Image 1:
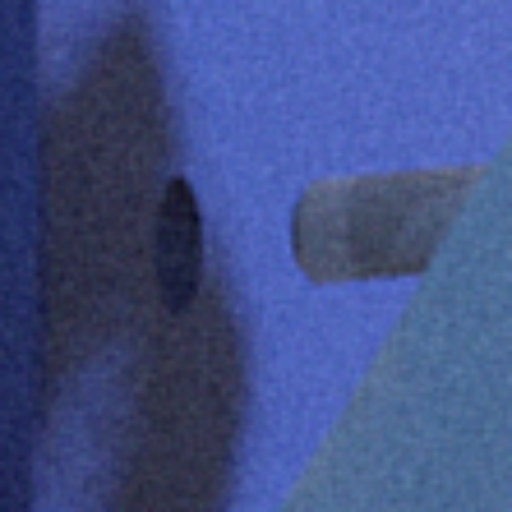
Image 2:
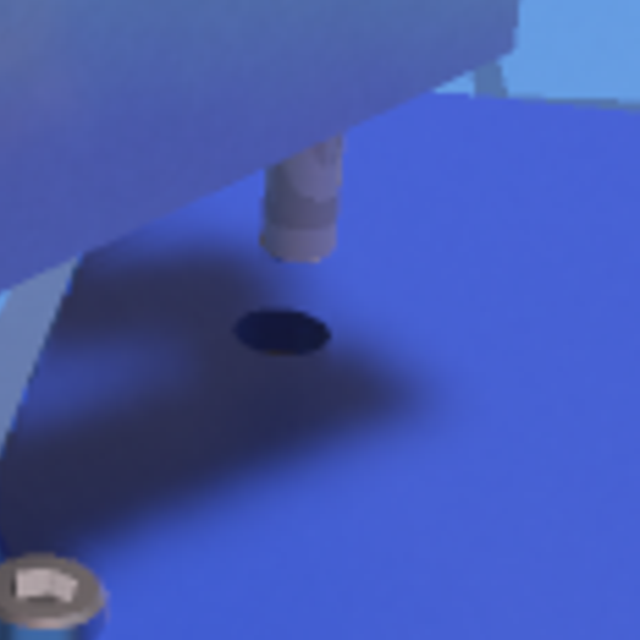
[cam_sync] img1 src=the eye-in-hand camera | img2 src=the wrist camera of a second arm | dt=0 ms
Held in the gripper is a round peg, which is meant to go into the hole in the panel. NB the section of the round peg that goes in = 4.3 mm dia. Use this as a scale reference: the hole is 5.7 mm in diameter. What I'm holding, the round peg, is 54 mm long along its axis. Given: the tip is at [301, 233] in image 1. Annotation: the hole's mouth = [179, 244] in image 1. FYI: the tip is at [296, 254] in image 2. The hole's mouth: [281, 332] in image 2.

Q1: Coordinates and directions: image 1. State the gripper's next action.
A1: It's lined up and straight, so push it straight in.
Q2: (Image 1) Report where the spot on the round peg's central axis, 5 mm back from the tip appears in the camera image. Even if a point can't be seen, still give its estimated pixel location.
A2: [415, 222]
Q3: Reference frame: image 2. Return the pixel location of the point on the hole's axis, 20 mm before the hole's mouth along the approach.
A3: [307, 16]
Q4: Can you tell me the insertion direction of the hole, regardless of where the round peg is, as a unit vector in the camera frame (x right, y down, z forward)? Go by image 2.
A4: [-0.01, 0.85, 0.53]
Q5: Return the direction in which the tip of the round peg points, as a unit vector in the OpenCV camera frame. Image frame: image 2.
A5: [-0.01, 0.85, 0.53]
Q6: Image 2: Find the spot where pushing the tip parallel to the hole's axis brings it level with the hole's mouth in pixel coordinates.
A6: [290, 333]
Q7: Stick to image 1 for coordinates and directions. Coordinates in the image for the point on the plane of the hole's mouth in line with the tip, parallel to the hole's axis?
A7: [183, 244]
